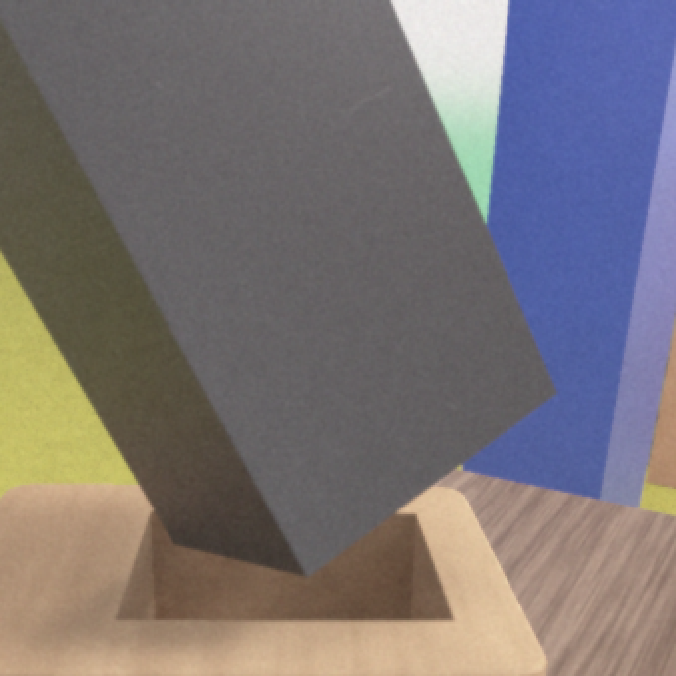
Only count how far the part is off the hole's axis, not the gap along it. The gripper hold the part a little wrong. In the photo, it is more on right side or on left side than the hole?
Right side
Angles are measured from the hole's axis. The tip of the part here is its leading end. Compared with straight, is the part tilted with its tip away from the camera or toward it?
It's tilted with its tip away from the camera.
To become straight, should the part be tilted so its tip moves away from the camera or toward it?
It should be tilted so its tip moves toward the camera.
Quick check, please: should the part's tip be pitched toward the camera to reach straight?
Yes
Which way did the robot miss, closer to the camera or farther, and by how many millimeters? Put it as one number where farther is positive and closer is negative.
-1.4 mm
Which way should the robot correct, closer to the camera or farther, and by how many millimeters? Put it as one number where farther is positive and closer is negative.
+1.4 mm
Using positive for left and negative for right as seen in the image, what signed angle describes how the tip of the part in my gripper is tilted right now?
-28°
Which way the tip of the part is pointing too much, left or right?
It points too much to the right.
